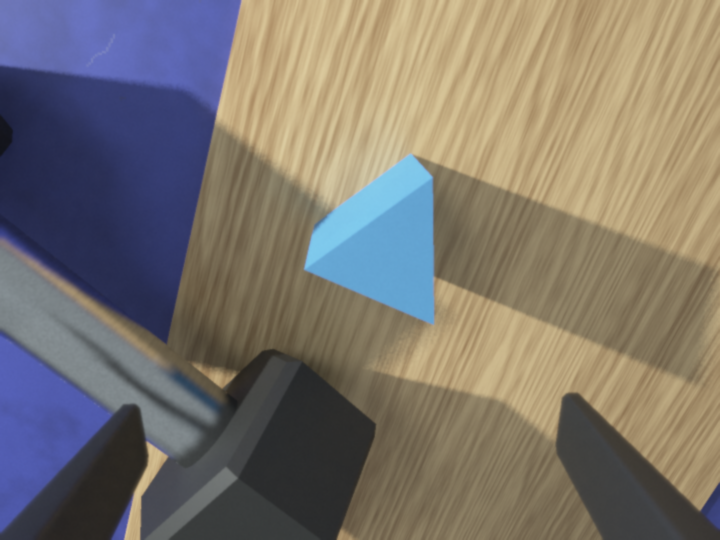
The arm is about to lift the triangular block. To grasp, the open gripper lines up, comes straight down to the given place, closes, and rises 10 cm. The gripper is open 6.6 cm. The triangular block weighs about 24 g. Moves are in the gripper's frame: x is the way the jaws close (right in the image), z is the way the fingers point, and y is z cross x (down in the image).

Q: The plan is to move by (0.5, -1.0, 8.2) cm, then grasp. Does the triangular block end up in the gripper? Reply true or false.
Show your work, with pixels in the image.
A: Open fingertips: (255, 231) and (474, 227)
Their height above the table: 1.4 cm
Way in: clear.
The fingers overlap it by 3.0 cm from their tips.
Width at the pads: 3.1 cm
Once gripped, the pads press on it head-on.
Weight: about 24 g
Center of mass: (384, 235), 0.6 cm horizontally from the middle of where it's gripped
The pads can hold that.
Answer: true

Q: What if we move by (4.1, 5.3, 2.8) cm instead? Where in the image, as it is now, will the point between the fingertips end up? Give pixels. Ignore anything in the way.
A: (521, 530)

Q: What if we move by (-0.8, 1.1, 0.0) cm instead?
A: (308, 481)

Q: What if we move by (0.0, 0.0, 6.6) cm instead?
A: (350, 279)

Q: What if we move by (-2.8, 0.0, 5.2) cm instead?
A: (238, 301)

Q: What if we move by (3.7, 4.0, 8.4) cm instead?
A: (460, 368)

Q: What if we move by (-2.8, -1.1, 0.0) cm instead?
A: (167, 371)

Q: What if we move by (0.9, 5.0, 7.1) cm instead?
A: (379, 420)

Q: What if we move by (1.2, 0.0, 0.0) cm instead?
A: (428, 424)
